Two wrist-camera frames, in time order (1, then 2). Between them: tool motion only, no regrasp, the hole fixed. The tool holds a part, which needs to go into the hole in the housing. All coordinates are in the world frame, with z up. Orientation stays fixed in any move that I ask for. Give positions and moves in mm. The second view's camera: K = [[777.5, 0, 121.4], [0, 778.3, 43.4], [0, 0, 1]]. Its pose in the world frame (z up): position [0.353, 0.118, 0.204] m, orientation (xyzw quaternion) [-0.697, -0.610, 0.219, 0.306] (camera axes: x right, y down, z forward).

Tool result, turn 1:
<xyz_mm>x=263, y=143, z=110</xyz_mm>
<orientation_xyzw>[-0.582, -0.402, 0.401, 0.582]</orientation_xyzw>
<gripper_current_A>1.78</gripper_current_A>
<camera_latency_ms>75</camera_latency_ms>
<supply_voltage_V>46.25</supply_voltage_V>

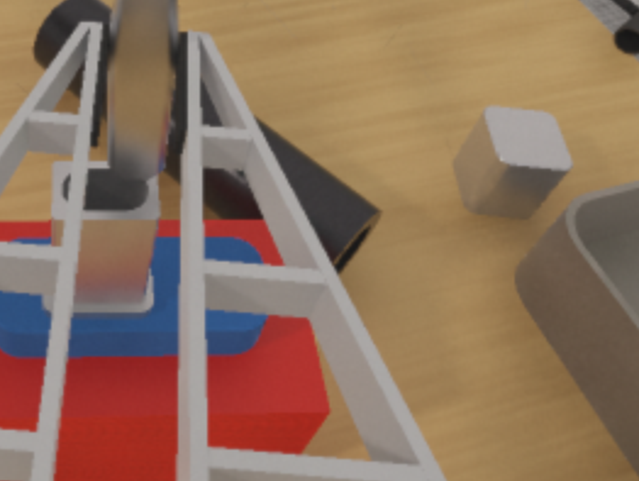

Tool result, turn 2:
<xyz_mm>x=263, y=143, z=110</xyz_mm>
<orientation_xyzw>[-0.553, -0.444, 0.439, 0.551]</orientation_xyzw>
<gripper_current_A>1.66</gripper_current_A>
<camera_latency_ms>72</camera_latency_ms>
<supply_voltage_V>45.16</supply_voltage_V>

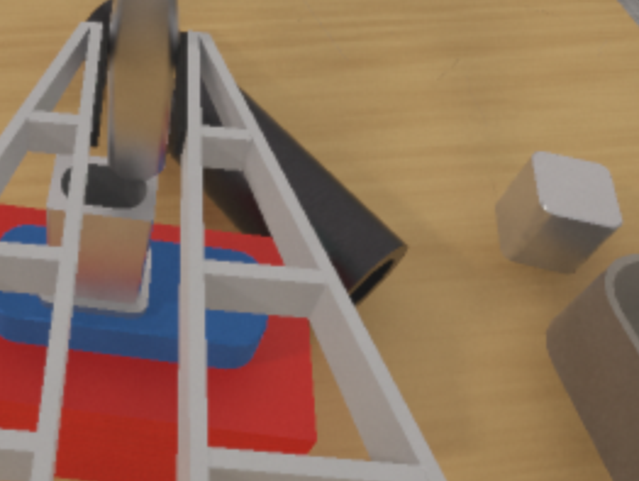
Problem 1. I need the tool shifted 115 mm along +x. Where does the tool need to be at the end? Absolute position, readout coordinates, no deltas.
x=378, y=143, z=110
